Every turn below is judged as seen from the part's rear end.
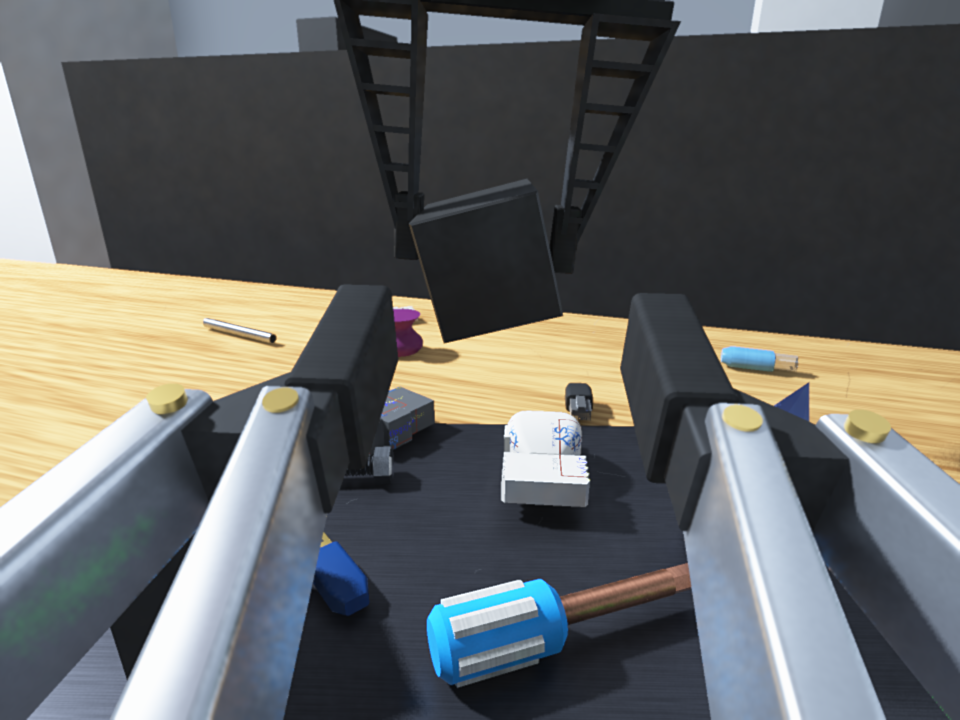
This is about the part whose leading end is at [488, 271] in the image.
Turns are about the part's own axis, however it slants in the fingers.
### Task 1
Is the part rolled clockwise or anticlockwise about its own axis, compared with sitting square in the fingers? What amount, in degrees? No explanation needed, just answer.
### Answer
19° clockwise
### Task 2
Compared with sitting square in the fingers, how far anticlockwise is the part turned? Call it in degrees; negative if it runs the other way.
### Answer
-19
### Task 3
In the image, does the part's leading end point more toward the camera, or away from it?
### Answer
Toward
